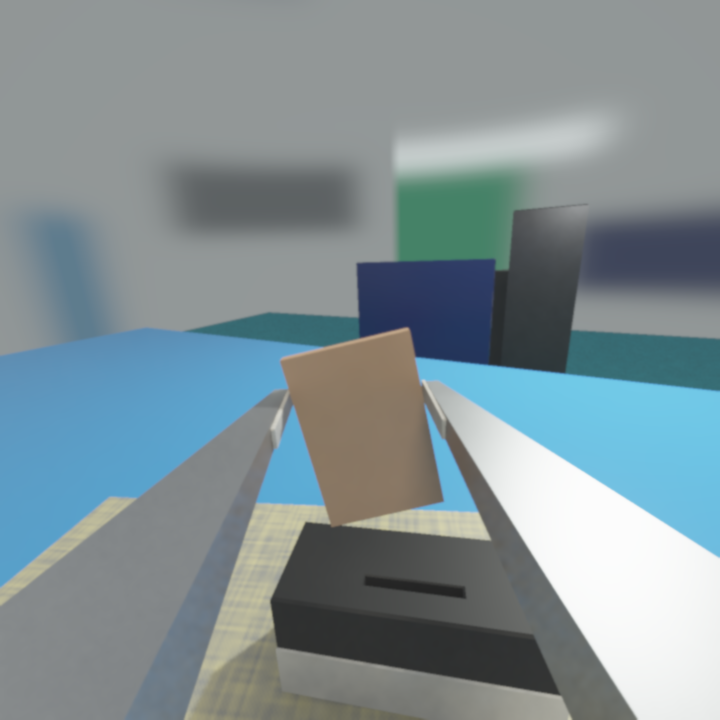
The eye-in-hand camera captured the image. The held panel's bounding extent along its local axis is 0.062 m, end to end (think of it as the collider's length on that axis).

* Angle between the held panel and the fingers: 93°
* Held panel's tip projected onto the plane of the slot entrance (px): x=389, y=604
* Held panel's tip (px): x=387, y=511
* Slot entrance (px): x=413, y=585

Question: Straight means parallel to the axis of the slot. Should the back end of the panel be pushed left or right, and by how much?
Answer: Right, 11°

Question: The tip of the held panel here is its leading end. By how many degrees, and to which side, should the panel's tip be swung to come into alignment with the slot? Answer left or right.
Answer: 11 degrees, left
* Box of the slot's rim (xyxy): [363, 574, 464, 597]
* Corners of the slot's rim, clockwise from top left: x=365, y=574, x=463, y=587, x=464, y=597, x=363, y=584
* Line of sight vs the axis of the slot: 40°
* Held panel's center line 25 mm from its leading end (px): x=371, y=449

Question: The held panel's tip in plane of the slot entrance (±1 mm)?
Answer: No
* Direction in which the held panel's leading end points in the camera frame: [0.23, 0.94, 0.26]

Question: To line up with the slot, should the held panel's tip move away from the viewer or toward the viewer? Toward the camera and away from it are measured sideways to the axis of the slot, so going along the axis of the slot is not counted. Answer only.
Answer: Away

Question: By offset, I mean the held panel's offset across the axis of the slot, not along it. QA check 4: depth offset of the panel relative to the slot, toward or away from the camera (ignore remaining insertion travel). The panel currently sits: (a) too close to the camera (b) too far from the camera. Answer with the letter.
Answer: a
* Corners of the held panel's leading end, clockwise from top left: x=332, y=519, x=441, y=495, x=444, y=502, x=331, y=527

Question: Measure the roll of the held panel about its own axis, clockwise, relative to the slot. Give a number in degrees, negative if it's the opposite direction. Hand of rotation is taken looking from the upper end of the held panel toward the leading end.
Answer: -12
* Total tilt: 11°
